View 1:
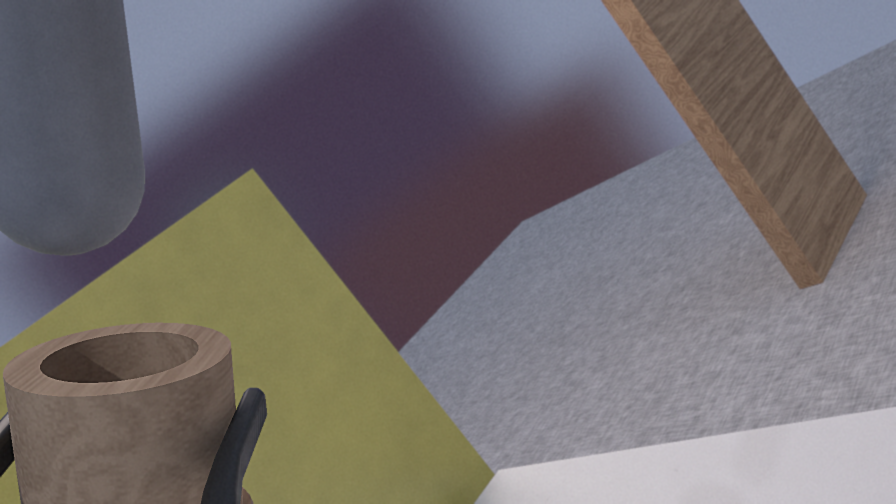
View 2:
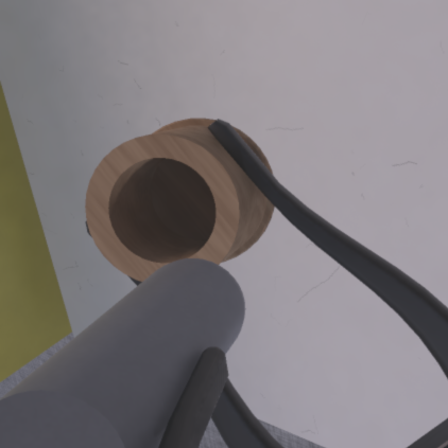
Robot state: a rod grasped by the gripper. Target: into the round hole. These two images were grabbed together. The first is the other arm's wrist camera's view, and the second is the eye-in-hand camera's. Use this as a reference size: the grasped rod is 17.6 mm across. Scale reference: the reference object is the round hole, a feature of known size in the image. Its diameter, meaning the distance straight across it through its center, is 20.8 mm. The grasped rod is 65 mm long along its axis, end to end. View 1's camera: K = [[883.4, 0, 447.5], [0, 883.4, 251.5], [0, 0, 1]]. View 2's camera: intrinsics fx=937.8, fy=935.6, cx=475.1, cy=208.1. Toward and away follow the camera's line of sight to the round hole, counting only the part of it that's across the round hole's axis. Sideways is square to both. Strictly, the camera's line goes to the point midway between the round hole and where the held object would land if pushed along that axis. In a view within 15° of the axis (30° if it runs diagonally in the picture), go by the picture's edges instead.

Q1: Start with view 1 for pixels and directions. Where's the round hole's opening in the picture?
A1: (121, 355)
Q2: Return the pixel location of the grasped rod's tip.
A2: (74, 251)
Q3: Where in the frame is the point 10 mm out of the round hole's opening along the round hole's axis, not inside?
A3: (114, 286)
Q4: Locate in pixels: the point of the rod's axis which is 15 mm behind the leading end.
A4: (54, 120)
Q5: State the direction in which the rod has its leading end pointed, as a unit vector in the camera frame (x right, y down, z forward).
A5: [0.04, 0.96, 0.26]
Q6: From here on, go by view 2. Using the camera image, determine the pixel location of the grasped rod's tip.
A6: (205, 296)
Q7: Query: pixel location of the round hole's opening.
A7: (162, 210)
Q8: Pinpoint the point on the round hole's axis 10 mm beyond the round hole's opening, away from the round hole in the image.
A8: (144, 219)
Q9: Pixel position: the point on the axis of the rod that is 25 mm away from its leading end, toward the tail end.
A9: (160, 343)
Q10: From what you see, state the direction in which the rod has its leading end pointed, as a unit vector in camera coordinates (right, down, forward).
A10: [-0.02, -0.20, 0.98]
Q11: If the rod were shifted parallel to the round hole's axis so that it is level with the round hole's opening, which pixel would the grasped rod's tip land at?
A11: (231, 272)
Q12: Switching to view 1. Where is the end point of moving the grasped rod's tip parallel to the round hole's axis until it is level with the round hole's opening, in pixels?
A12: (92, 404)
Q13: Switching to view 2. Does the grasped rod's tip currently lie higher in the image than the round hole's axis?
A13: no
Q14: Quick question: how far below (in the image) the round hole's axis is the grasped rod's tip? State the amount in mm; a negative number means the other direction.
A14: 12.2
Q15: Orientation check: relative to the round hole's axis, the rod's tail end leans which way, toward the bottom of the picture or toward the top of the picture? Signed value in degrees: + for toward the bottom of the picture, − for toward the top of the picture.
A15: 2.4
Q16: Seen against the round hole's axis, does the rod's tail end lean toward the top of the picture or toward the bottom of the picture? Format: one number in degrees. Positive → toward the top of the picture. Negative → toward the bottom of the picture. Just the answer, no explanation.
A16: -2.4
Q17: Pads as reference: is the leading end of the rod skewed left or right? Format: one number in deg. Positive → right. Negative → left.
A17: -0.5
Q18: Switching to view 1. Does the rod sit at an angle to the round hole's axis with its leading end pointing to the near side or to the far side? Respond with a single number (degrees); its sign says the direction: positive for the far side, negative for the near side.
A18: 1.7
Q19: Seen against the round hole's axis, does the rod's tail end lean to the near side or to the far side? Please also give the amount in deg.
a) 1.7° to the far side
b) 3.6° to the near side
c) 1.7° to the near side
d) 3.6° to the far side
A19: c
